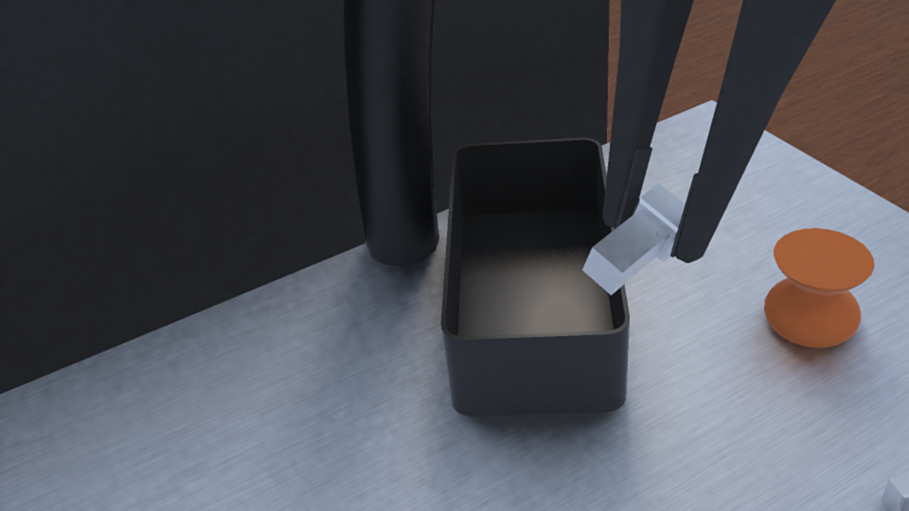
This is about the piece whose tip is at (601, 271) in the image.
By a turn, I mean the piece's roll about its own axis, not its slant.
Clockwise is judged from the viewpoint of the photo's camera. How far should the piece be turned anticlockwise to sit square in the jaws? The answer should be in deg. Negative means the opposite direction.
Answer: 20

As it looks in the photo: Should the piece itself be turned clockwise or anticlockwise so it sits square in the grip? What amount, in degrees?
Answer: anticlockwise, 20°
